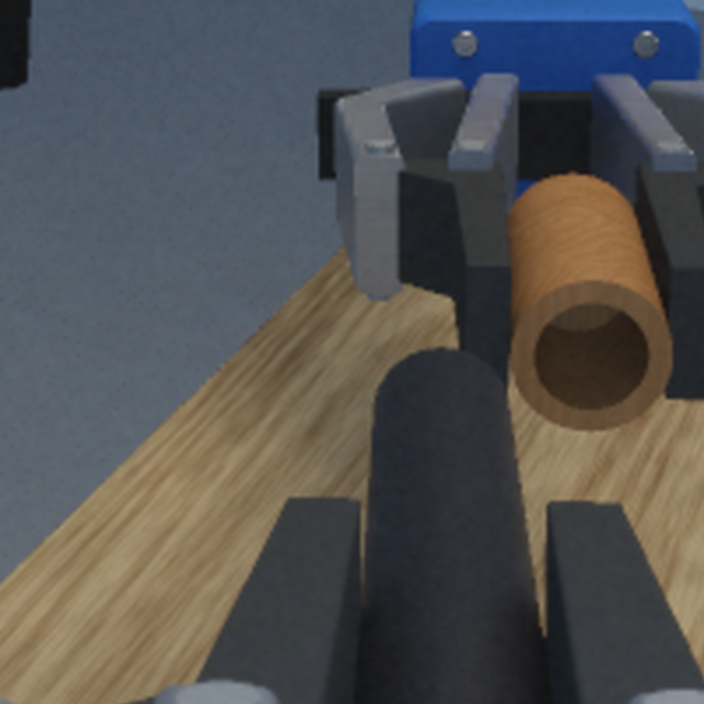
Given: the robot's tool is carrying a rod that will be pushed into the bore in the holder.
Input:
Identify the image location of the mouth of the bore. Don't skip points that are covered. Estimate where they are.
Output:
(591, 357)
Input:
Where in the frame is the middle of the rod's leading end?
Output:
(441, 412)
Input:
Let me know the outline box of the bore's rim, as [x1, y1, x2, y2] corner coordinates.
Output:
[534, 303, 648, 409]
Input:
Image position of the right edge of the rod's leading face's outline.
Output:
(509, 406)
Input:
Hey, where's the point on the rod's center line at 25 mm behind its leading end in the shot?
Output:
(444, 497)
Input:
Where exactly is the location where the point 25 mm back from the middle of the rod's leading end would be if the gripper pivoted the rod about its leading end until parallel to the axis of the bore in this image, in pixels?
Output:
(438, 512)
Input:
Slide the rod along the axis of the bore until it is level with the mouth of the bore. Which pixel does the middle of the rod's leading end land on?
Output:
(445, 271)
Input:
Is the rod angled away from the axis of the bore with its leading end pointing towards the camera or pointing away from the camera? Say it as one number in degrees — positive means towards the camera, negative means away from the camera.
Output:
-4
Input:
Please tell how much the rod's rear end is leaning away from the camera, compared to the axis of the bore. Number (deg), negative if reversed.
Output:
-4
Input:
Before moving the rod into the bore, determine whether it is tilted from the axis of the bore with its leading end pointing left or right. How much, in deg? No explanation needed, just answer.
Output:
2° left
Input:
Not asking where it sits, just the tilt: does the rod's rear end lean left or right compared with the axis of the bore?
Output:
right
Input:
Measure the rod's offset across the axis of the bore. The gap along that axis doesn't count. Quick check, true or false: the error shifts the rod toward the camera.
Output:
True
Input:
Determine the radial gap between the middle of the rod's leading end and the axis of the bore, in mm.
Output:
23.1
